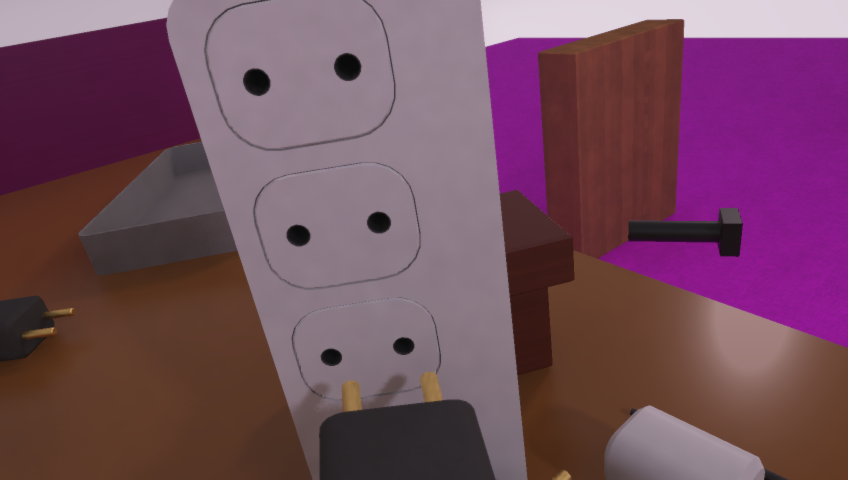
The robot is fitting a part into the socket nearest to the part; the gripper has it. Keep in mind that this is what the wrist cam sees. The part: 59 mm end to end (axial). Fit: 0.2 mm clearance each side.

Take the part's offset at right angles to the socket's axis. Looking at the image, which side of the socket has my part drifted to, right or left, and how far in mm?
Right, 5.8 mm
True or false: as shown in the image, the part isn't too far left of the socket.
True
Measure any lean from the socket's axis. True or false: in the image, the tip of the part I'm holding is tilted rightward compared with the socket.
False
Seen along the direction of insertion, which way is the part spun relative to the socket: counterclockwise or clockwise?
It's spun clockwise.
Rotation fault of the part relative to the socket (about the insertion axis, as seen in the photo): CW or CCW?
CW
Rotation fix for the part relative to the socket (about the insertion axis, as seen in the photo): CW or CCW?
CCW
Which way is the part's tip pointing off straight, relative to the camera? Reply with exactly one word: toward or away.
toward
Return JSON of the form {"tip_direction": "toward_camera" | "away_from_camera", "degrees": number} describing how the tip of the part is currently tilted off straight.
{"tip_direction": "toward_camera", "degrees": 5}
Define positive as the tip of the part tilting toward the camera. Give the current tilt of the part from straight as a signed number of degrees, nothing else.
5
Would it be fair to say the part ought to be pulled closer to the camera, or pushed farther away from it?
pulled
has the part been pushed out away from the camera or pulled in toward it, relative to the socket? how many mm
pushed out away from the camera, 0.8 mm
